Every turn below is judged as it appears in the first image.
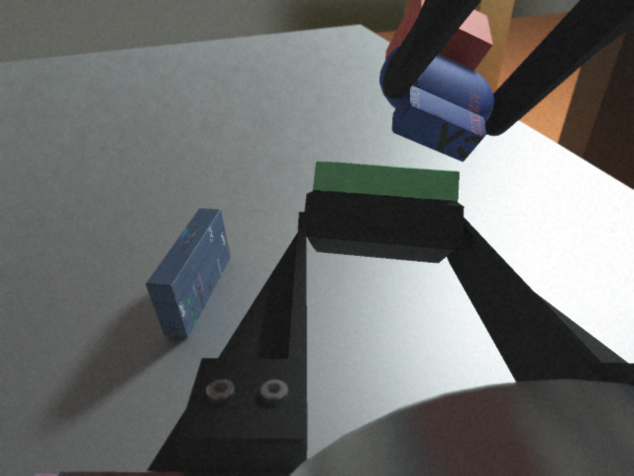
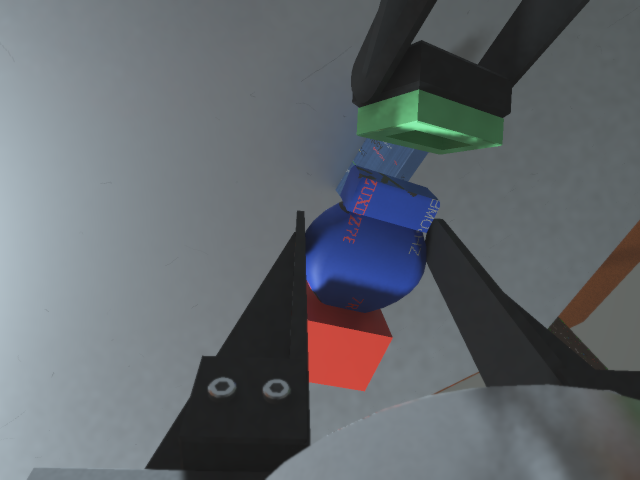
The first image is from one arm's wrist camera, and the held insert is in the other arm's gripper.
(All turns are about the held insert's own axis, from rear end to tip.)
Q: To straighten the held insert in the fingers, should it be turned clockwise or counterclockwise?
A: clockwise
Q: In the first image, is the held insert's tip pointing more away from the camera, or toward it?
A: toward
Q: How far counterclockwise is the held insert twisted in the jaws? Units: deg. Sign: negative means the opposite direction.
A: 6
